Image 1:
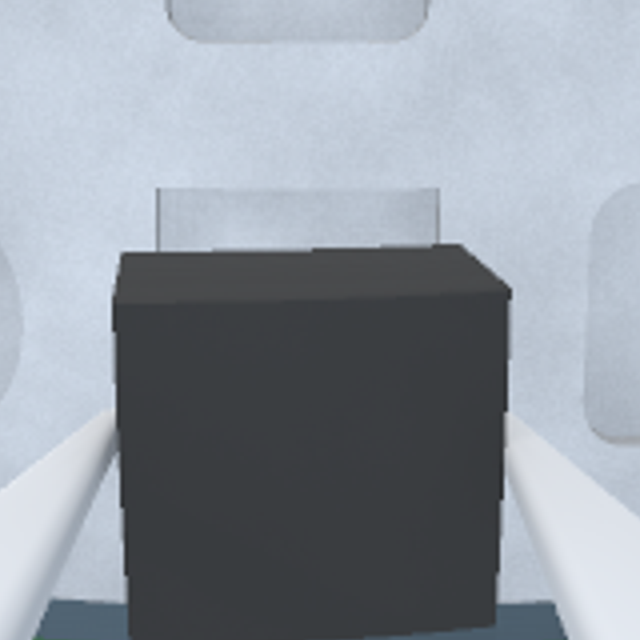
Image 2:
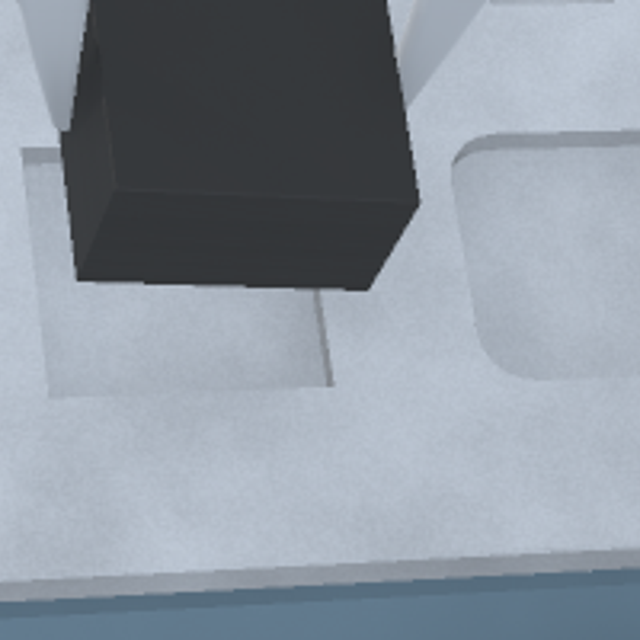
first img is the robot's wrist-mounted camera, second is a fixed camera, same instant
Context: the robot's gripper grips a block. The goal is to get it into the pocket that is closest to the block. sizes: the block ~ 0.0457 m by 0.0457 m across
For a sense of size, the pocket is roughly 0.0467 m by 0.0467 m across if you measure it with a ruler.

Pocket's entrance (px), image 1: [297, 326]
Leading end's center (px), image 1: [293, 408]
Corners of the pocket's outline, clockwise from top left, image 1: [155, 188], [440, 188], [435, 453], [162, 452]
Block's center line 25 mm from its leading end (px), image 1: [315, 480]
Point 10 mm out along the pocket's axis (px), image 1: [296, 344]
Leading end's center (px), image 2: [206, 156]
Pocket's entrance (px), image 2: [176, 266]
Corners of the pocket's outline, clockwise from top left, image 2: [20, 148], [297, 140], [334, 386], [48, 398]
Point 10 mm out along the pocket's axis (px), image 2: [183, 233]
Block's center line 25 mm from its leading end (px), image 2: [250, 60]
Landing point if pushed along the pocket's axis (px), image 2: [177, 275]
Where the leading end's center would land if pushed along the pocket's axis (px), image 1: [298, 337]

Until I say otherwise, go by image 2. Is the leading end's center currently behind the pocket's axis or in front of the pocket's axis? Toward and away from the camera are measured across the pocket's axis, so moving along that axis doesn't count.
In front

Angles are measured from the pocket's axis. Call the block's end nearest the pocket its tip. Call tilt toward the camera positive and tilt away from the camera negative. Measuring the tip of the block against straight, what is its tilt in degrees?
+2°

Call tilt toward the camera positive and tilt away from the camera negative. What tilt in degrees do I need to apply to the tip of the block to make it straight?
-2°

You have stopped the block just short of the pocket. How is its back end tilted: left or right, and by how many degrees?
Right, 7°

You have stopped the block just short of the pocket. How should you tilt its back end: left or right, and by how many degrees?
Left, 7°

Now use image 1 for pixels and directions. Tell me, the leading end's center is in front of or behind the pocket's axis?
Behind

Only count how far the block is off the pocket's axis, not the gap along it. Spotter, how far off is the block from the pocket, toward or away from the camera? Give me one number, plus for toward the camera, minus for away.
-2 mm
